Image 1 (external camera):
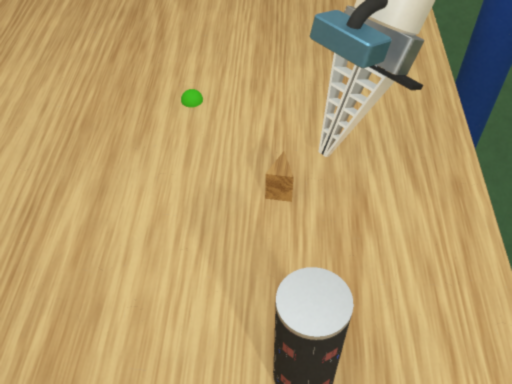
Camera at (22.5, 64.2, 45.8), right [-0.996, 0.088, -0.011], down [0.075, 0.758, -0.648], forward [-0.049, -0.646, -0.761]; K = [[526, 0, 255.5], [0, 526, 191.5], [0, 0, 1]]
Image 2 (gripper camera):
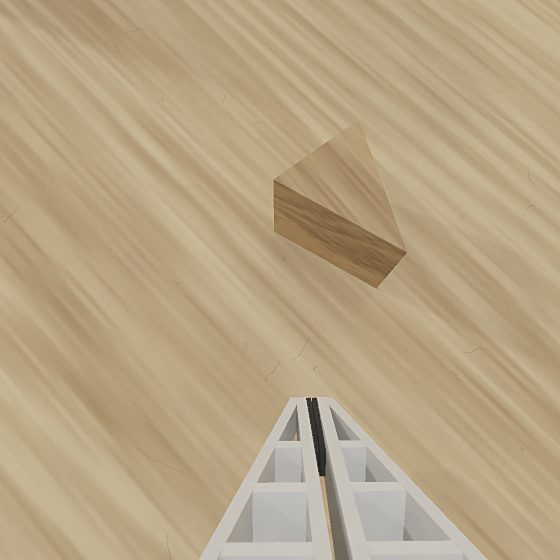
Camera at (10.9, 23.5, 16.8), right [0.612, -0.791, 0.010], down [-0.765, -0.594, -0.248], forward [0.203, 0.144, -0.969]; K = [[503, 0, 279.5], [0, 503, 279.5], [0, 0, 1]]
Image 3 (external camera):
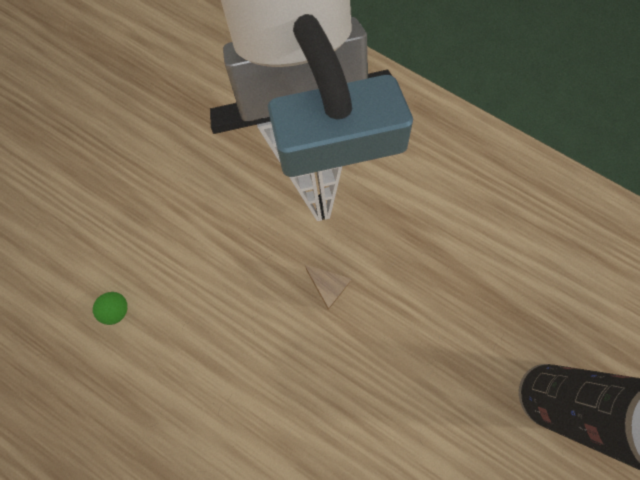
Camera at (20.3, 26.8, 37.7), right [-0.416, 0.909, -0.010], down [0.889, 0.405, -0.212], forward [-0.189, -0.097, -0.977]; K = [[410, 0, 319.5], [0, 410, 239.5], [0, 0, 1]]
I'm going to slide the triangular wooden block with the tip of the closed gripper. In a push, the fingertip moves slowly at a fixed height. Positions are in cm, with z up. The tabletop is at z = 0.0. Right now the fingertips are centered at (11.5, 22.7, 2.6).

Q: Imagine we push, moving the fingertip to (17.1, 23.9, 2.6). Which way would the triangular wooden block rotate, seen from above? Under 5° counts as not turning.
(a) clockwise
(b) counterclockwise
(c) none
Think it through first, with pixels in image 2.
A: The push goes from (311, 408) to (389, 228).
In image 2, it goes mostly up.
The center of mass is at (336, 211). Projected to the push's height, it's at (338, 204).
The push's line passes right of the center of mass.
Pushing up, right of the center of mass, turns it counterclockwise.
Answer: b
